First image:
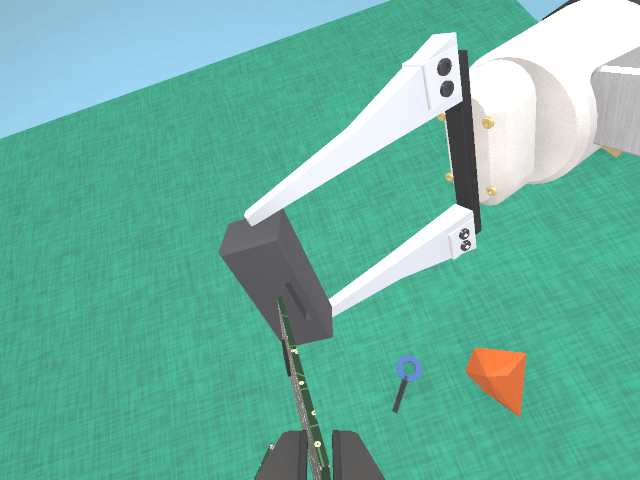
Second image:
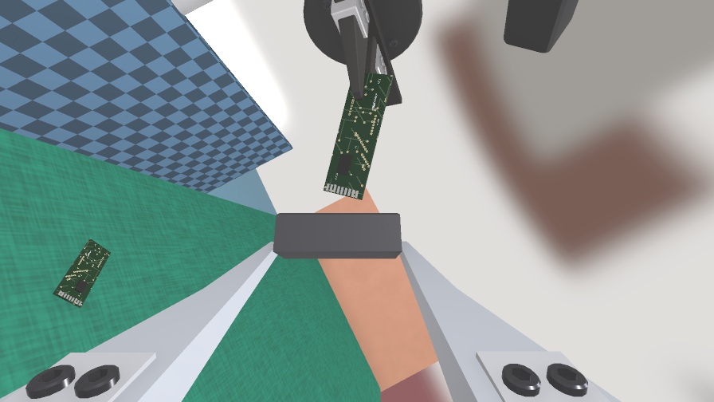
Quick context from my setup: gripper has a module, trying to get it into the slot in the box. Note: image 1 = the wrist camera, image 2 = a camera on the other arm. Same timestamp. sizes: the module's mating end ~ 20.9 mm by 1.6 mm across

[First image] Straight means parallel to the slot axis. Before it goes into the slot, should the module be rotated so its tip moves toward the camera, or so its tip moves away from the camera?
It should be rotated so its tip moves toward the camera.

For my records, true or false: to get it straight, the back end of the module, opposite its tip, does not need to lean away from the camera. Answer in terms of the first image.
False

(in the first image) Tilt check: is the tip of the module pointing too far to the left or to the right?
left

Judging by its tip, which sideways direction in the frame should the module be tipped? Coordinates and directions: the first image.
Right

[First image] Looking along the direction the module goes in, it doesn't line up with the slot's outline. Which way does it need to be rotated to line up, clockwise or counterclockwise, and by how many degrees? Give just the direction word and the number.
counterclockwise 17.3

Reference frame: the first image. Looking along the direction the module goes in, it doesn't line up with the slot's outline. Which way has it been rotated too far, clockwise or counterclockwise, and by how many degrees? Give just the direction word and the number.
clockwise 17.3

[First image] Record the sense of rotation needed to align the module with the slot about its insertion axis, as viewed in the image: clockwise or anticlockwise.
anticlockwise

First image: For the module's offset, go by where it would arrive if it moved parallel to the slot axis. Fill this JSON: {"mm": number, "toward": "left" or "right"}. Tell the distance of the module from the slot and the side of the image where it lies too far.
{"mm": 4.9, "toward": "left"}

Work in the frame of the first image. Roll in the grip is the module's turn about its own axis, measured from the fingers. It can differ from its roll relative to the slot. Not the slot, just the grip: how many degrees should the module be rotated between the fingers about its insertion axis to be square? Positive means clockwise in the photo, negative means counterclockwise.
4.7°

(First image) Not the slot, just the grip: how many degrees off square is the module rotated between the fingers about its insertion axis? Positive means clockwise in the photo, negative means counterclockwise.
-4.7°

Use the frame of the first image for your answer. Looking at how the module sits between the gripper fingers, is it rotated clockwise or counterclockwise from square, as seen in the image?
Counterclockwise

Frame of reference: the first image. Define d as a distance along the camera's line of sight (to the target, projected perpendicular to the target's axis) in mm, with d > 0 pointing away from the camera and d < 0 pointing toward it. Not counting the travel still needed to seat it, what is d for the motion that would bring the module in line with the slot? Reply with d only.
1.9

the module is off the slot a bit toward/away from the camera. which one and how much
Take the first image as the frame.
toward, 1.9 mm

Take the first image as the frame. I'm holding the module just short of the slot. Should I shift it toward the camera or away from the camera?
I should shift it away from the camera.
